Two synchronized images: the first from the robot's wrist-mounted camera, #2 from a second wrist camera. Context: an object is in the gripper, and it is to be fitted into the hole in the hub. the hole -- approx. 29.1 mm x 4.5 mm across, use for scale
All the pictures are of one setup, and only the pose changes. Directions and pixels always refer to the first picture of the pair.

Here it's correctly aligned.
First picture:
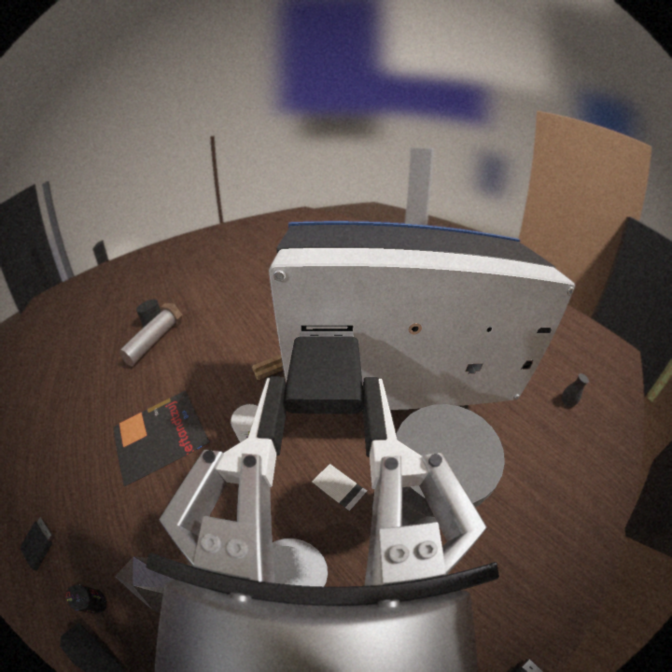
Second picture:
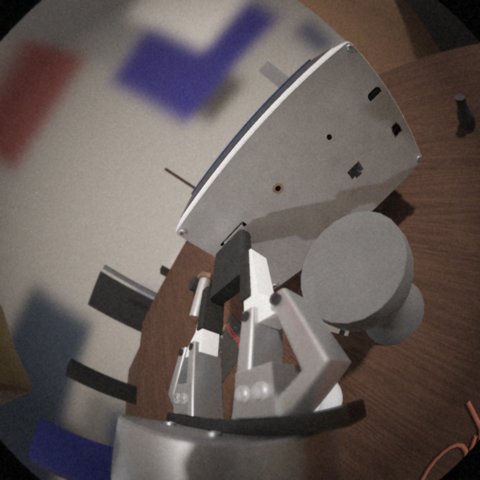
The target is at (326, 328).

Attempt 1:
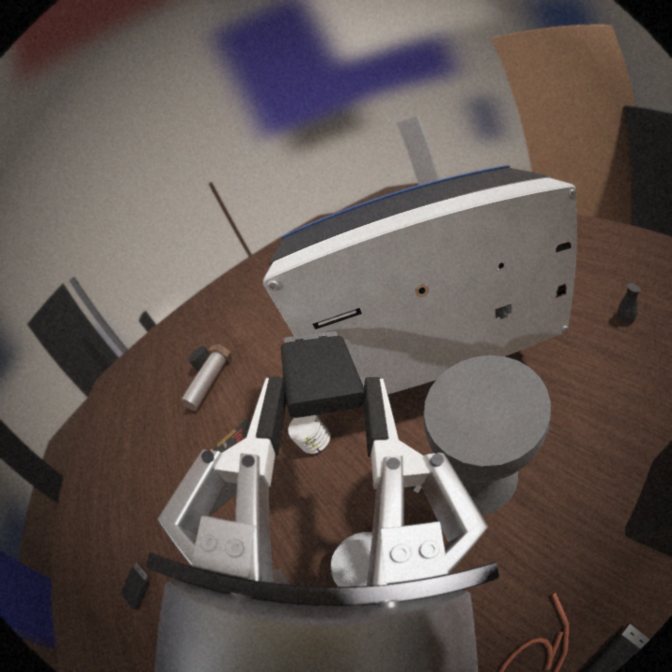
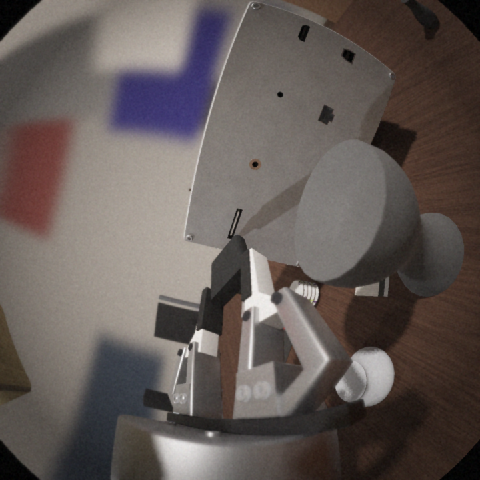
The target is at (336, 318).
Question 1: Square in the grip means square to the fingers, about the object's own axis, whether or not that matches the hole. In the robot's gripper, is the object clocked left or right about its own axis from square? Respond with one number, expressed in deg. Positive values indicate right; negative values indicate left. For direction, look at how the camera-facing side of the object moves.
-0.2

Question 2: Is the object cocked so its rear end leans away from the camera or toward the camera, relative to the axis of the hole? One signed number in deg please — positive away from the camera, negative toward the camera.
-3.0

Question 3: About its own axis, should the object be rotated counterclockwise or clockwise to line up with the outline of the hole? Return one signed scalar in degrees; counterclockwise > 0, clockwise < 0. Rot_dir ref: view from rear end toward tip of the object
22.2

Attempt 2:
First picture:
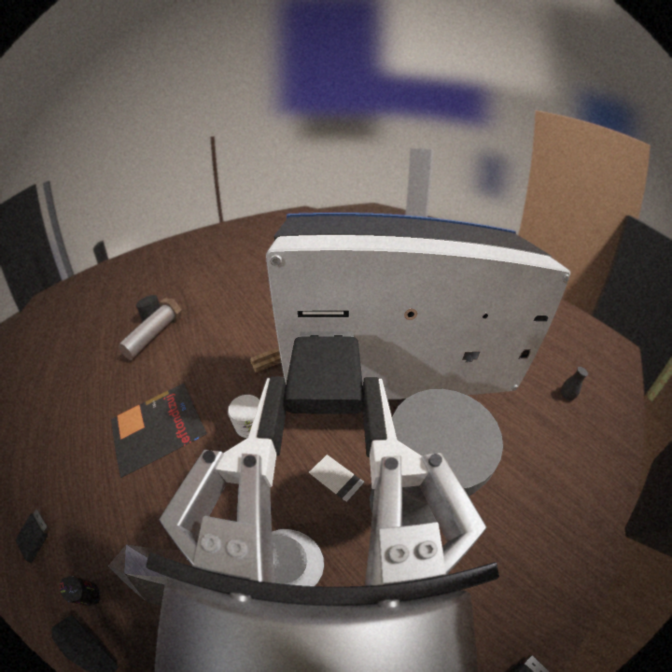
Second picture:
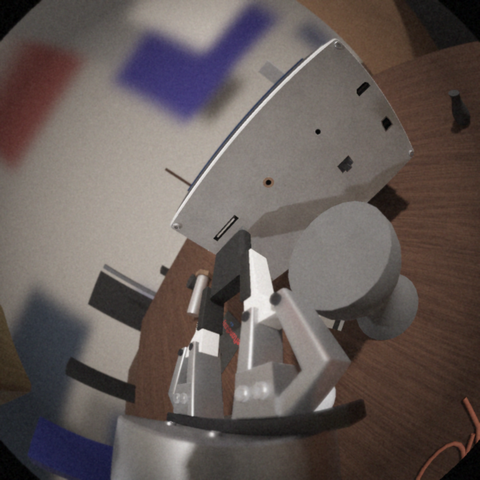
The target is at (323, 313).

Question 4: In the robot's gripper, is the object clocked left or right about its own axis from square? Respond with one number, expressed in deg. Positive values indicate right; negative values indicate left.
0.0

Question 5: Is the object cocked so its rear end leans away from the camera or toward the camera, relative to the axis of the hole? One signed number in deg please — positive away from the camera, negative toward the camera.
0.0

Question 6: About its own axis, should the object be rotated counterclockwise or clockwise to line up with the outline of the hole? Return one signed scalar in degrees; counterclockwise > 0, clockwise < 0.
0.0

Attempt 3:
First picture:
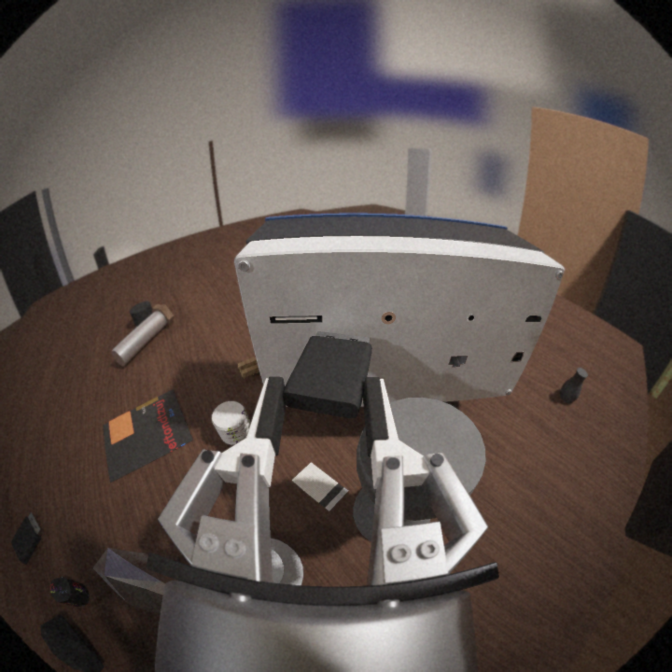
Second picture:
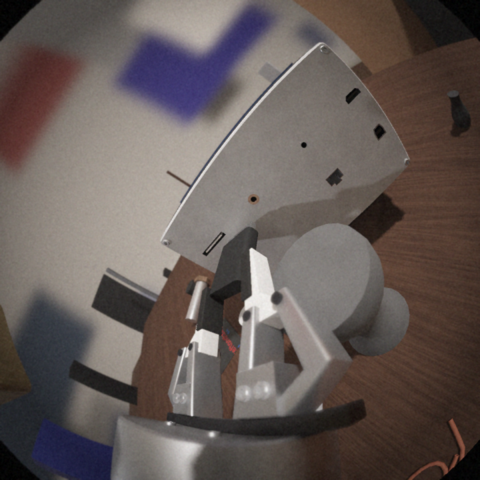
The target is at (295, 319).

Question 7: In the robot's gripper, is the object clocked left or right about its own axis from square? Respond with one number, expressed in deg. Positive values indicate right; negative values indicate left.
-0.6

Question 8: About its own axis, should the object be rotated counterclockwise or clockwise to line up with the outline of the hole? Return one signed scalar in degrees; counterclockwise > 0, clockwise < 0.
0.4

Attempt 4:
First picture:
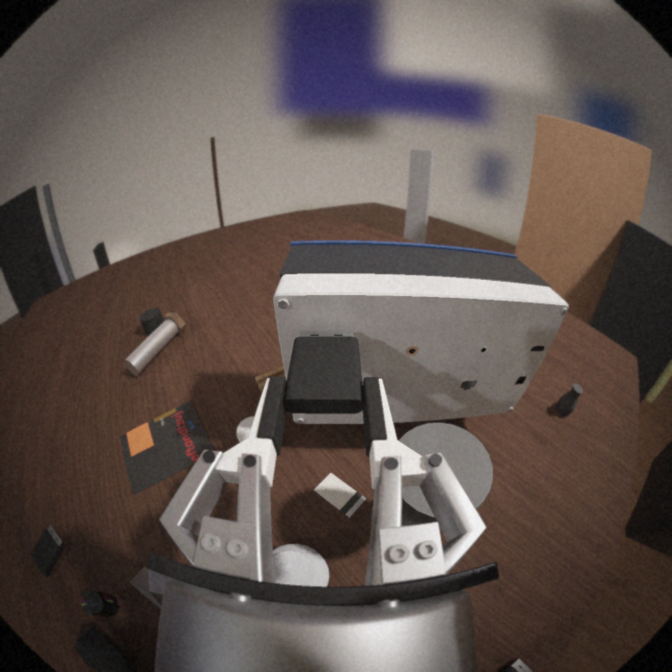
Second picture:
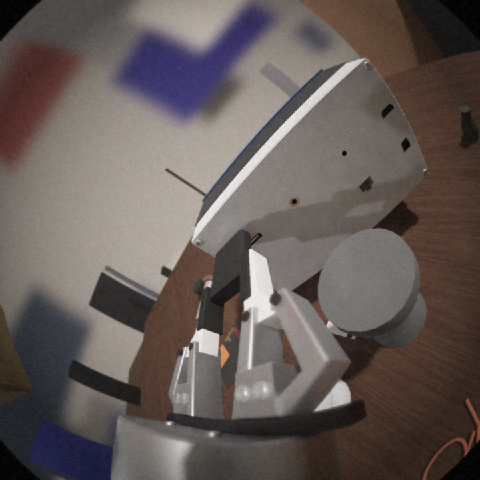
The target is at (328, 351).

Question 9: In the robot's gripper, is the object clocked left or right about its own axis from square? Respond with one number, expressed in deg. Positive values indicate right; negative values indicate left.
0.0

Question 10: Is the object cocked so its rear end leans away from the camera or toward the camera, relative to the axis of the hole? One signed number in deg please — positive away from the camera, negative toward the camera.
0.0

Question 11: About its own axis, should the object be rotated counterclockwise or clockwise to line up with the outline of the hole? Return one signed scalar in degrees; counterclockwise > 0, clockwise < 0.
0.0
